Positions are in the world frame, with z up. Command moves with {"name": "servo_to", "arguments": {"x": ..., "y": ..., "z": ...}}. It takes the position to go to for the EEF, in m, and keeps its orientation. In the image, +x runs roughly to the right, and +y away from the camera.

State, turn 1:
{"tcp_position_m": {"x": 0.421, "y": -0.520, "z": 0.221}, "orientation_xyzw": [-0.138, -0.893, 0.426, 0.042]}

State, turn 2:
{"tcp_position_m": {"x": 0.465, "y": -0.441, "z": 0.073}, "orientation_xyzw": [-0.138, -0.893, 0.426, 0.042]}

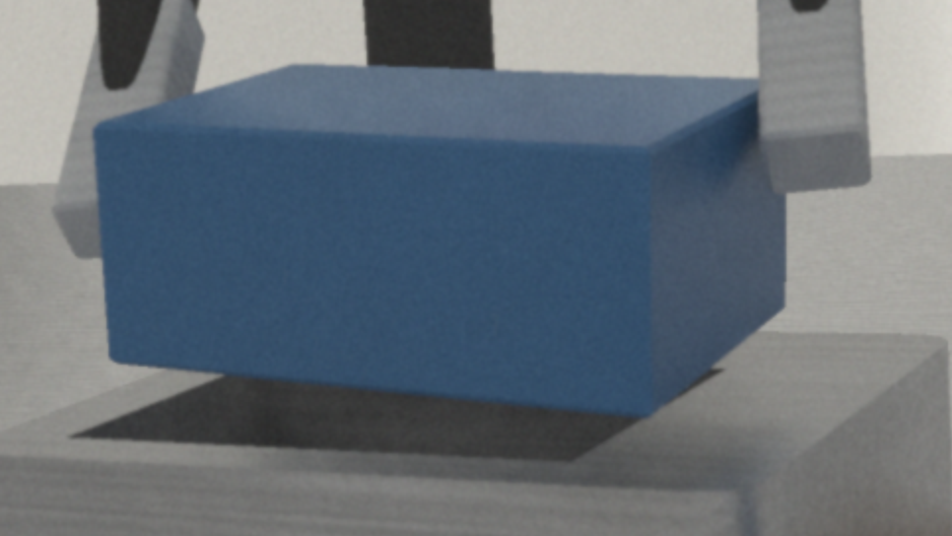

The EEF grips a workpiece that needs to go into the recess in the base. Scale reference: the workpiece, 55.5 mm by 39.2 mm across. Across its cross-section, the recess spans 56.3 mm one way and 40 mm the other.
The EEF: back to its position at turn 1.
{"name": "servo_to", "arguments": {"x": 0.421, "y": -0.520, "z": 0.221}}
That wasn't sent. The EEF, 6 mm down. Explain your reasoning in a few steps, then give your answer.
Now at {"x": 0.465, "y": -0.441, "z": 0.073}
Move by {"x": 0.000, "y": 0.000, "z": -0.006}
x: 0.465 + 0.000 = 0.465
y: -0.441 + 0.000 = -0.441
z: 0.073 - 0.006 = 0.067
So: {"name": "servo_to", "arguments": {"x": 0.465, "y": -0.441, "z": 0.067}}
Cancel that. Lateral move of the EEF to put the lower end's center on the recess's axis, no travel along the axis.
{"name": "servo_to", "arguments": {"x": 0.460, "y": -0.432, "z": 0.073}}
